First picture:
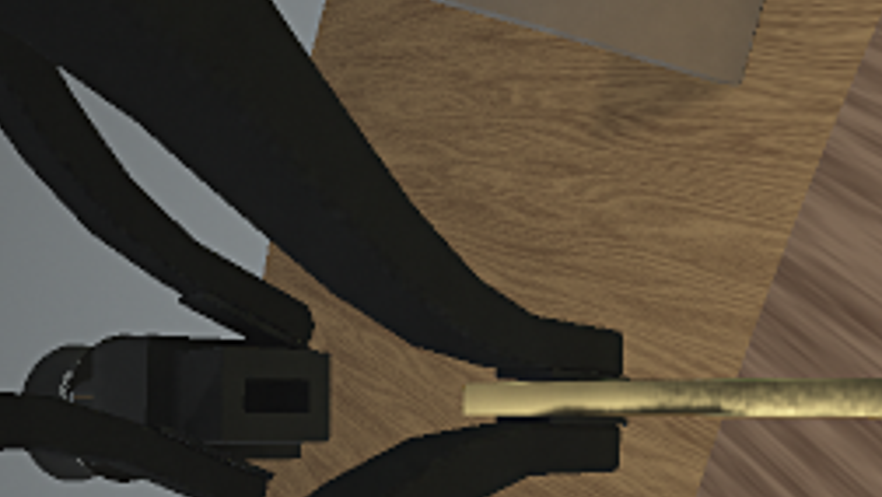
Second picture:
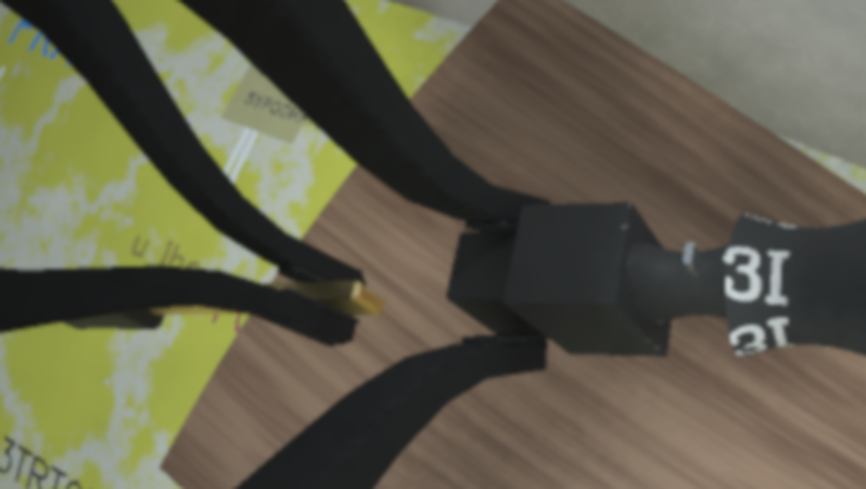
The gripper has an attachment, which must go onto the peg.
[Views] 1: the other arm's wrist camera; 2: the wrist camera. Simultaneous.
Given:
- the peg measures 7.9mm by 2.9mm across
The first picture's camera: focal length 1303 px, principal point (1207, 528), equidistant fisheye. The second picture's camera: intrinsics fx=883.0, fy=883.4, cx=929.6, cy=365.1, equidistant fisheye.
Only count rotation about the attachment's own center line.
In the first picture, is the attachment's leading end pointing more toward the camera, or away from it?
toward

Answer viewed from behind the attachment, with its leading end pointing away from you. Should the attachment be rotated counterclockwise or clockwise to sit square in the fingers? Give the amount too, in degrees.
counterclockwise, 20°

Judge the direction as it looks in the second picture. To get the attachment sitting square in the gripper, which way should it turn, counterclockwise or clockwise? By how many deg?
counterclockwise, 20°

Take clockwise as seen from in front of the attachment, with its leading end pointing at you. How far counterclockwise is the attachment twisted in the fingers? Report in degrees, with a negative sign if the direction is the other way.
20
